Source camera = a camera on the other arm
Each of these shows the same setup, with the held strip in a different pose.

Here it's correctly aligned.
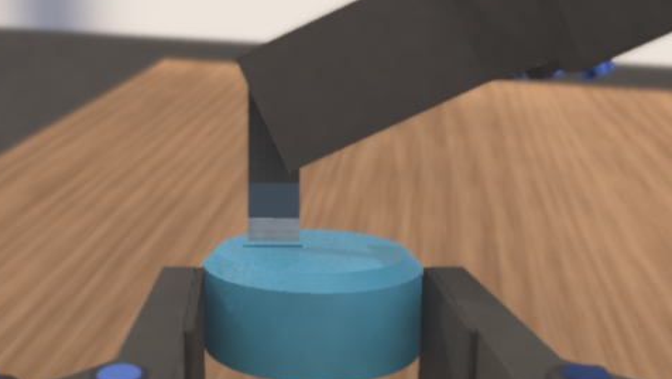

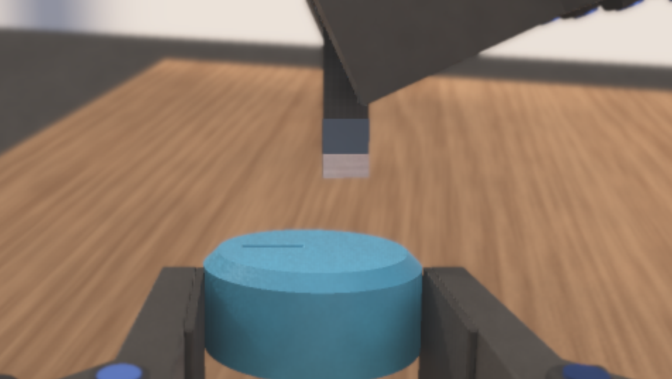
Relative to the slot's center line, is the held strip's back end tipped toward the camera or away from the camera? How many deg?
4.1° away
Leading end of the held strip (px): (345, 177)
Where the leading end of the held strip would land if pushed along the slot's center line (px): (344, 245)
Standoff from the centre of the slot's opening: 11.8 mm

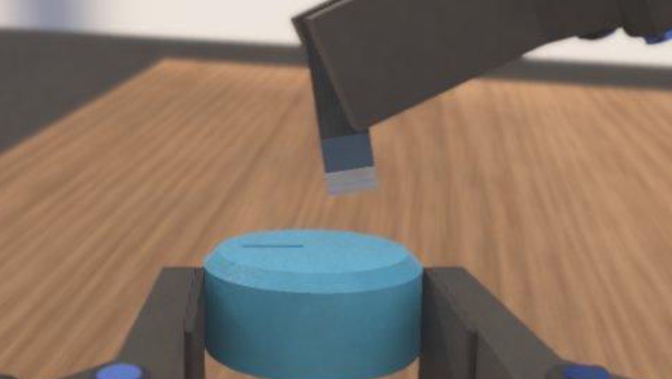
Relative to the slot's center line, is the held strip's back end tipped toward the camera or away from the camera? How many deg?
7.2° away
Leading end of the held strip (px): (353, 192)
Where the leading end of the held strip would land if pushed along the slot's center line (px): (352, 241)
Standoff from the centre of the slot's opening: 8.7 mm

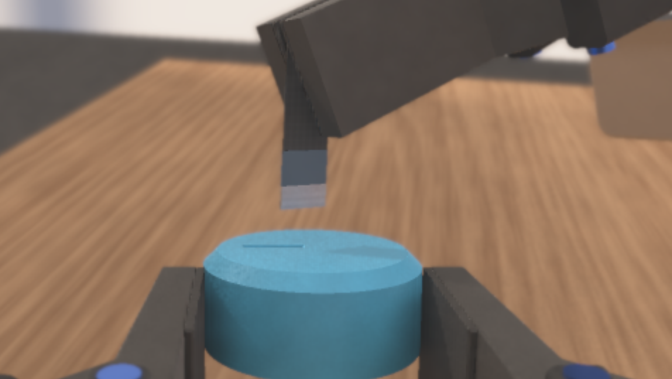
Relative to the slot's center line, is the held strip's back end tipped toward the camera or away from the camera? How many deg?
1.7° toward
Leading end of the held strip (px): (302, 207)
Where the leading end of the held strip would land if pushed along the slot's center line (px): (302, 244)
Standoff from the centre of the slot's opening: 6.5 mm

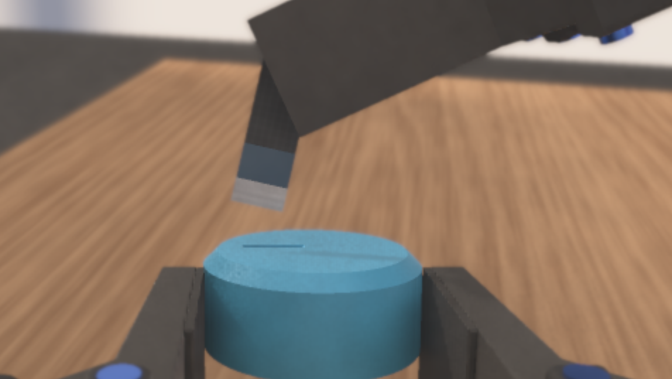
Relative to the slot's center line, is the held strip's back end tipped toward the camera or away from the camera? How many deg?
3.2° away
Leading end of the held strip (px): (256, 206)
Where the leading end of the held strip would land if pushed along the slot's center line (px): (256, 247)
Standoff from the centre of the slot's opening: 7.1 mm

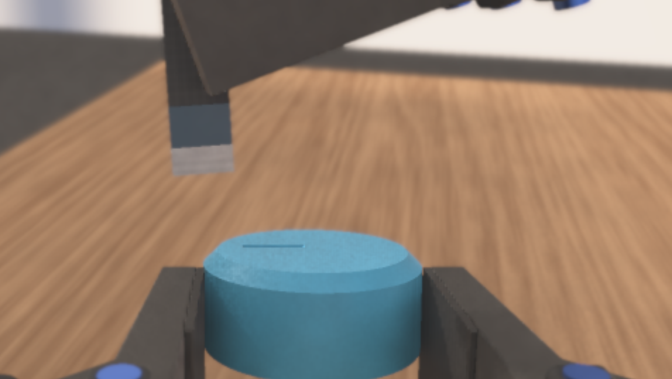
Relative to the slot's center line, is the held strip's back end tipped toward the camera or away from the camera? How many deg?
2.5° toward
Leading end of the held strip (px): (203, 173)
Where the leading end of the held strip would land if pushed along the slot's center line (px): (203, 272)
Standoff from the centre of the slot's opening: 14.7 mm

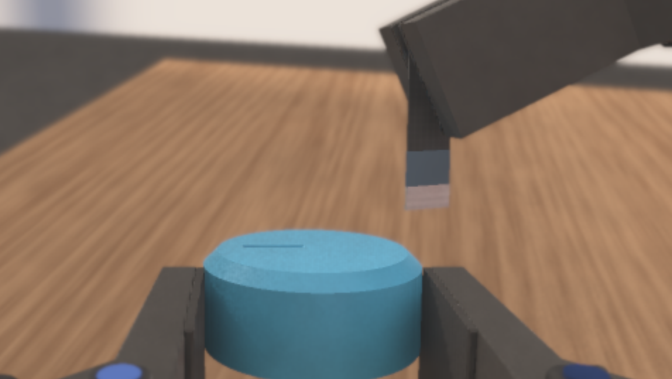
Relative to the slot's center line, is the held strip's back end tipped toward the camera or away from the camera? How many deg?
0.0°
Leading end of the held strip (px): (427, 208)
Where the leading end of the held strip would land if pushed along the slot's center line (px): (426, 245)
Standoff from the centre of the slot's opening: 6.4 mm

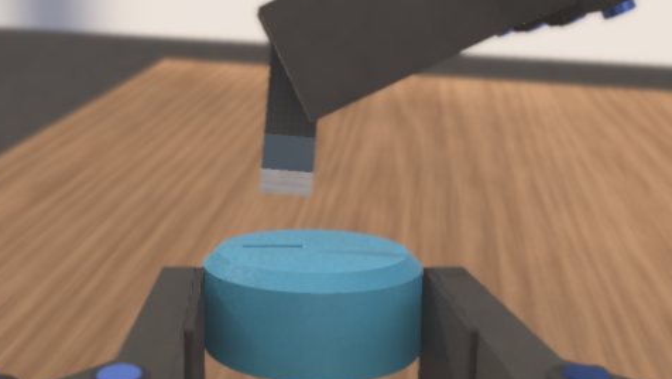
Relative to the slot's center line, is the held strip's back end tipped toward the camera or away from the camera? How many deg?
6.9° away
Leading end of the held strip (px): (285, 194)
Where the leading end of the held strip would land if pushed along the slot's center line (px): (284, 245)
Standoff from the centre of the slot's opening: 9.0 mm
